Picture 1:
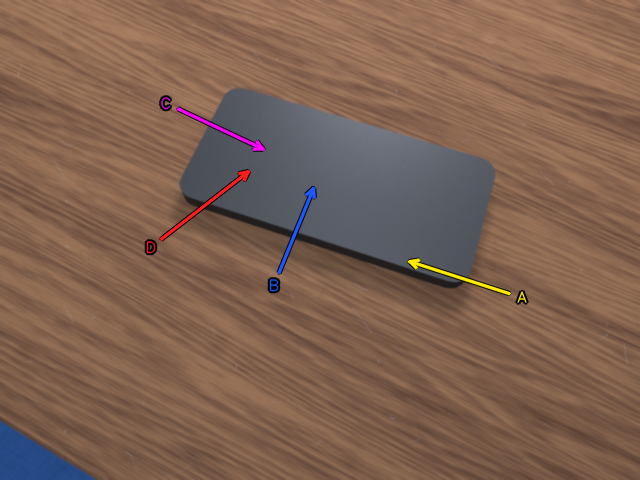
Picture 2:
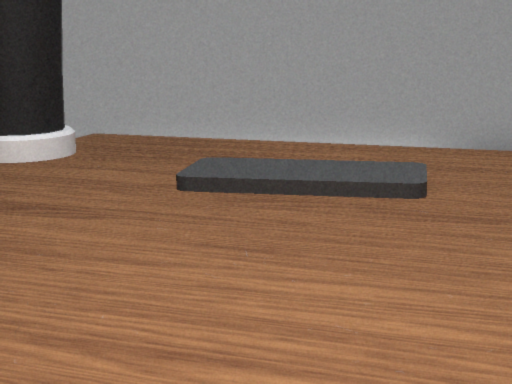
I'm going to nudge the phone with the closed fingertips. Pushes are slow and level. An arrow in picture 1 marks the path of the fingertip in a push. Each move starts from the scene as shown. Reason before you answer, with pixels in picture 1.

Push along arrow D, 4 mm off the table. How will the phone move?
Center of mass: (338, 181)
Path: (161, 238) to (248, 171)
Looking along the push, its line passes 38 mm left of the center of mass.
Pushing on the left turns it clockwise.
Answer: It slides, and turns clockwise by about 15° (seen from above).

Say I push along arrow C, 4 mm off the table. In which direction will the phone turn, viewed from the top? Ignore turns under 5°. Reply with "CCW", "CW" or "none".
Center of mass: (338, 181)
Path: (178, 109) to (262, 148)
Looking along the push, its line passes 1 mm right of the center of mass.
That leaves almost no lever to turn it.
Answer: none
